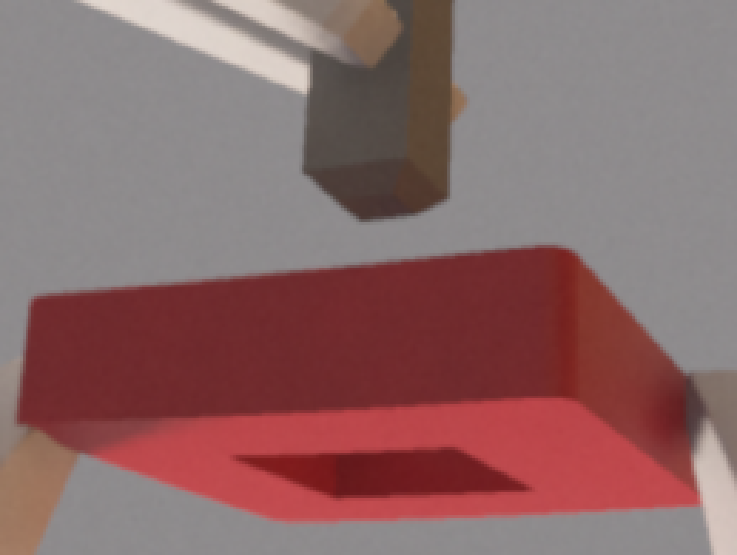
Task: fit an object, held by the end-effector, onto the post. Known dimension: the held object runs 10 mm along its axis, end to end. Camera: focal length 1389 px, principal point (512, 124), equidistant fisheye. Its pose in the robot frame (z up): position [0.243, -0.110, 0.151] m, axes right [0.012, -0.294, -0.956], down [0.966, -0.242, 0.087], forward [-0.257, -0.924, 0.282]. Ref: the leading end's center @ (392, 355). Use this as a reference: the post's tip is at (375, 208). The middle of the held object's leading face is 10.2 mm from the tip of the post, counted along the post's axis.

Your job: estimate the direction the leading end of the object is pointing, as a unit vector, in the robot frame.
[-0.98, -0.18, 0.03]

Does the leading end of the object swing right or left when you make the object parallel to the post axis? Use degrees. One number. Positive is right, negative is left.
0

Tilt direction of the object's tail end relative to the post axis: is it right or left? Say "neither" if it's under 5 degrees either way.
neither

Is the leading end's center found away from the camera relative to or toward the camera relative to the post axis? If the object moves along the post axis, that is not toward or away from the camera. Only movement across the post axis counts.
away

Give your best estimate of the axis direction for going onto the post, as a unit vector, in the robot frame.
[-0.98, -0.18, 0.04]

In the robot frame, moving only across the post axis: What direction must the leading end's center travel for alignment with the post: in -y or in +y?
+y

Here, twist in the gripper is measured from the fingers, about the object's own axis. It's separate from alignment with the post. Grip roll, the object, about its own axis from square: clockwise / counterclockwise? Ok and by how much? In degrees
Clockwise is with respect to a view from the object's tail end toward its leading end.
20 degrees counterclockwise

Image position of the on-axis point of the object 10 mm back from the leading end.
(388, 473)

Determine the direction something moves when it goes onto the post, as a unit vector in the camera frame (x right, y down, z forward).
[0.00, -0.90, 0.43]

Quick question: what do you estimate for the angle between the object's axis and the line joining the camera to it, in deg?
75

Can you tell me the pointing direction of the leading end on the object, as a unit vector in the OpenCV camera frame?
[0.01, -0.91, 0.42]

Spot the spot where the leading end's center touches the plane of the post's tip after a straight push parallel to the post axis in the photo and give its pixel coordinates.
(397, 240)
